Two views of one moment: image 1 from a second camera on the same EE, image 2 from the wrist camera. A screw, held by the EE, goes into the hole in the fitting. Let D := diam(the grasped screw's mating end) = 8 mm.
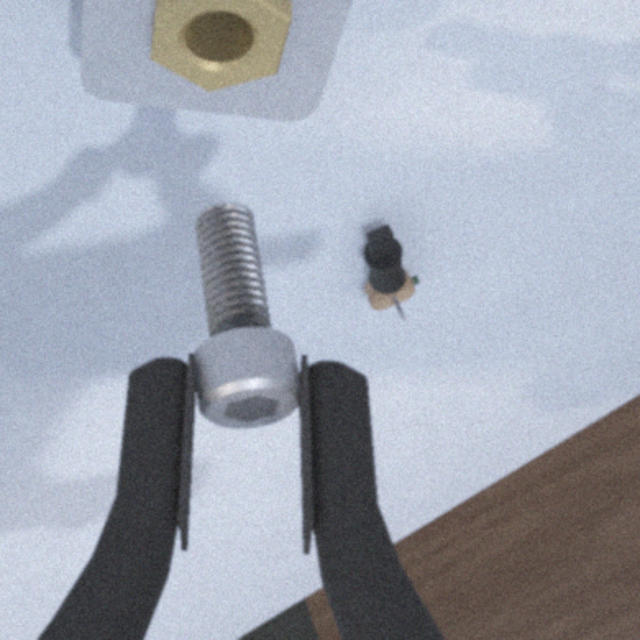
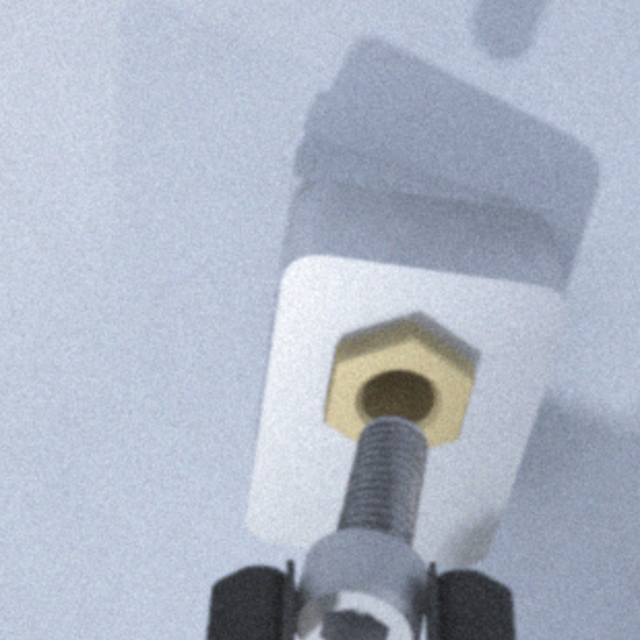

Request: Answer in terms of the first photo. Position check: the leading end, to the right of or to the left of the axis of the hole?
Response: right

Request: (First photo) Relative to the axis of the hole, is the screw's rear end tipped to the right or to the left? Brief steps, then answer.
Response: Leading end at x=224, y=218
20 mm back along its center line: x=243, y=351
If it were straight, that would be at x=219, y=351
The difference has a component of 23.5 px to the right
At about 8.27 px/mm, that's 23.5 / 8.27 = 2.8 mm
Its rear end leans asin(2.8 / 20) = 8° that way, so its leading end points to the left
Answer: right

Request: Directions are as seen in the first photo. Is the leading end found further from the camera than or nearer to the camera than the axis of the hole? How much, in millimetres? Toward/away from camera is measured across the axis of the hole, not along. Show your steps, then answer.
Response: The first photo: leading end at x=224, y=218, hole at x=219, y=41
The second photo: leading end at x=393, y=442, hole at x=398, y=403
Let g be the gap along the axis, d the offset away from the first photo's camera, and s the offset to the right in the first photo
s ≈ 1.5 mm
In the first photo it looks 22.9 mm out along the axis: 0.69 g + 0.72 d - 0.01 s = 22.9
In the second photo it looks 4.3 mm out along the axis: 0.63 g - 0.77 d - 0.06 s = 4.3
Solving: g = 21.1 mm, d = 11.6 mm
Answer: further, 11.6 mm
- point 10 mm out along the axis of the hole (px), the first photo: x=216, y=96
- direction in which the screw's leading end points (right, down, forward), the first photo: [-0.10, -0.82, 0.56]
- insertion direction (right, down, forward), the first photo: [0.05, -0.82, 0.57]
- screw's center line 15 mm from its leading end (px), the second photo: x=373, y=538
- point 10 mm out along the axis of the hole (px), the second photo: x=399, y=455
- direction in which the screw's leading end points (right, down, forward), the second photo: [0.20, -0.63, 0.75]
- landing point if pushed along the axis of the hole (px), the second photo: x=392, y=329
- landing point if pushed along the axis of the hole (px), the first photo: x=227, y=101

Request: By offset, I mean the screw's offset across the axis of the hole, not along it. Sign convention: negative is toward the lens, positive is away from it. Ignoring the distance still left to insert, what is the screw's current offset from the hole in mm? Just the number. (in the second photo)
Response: -11.6

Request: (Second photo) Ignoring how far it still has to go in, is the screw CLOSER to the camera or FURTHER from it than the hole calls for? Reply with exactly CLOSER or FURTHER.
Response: CLOSER
